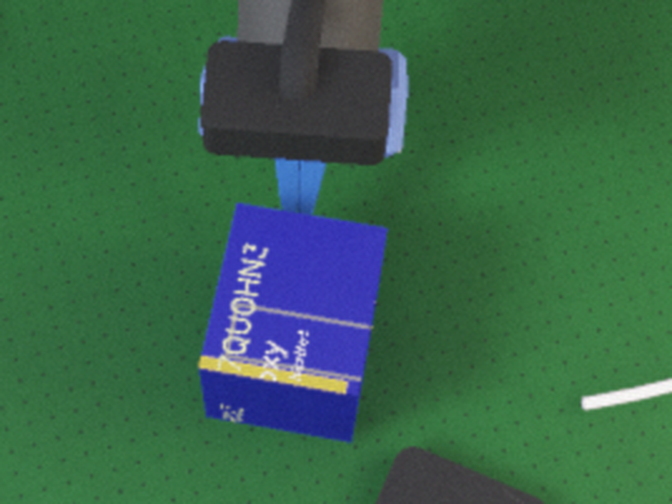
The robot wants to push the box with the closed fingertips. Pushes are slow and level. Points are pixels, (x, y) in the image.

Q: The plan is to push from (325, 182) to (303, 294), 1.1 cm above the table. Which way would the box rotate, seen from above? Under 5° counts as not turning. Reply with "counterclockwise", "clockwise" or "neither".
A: neither
